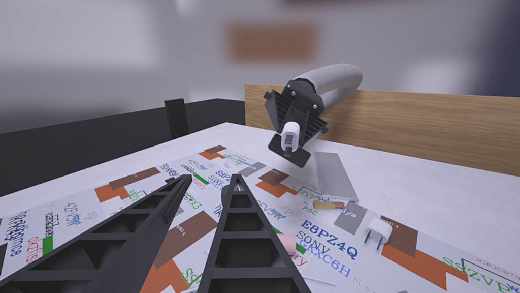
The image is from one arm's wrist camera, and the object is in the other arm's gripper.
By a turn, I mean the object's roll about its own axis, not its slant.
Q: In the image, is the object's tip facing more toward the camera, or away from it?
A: Toward
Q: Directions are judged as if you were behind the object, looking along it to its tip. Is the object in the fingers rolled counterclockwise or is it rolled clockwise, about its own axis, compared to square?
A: Clockwise
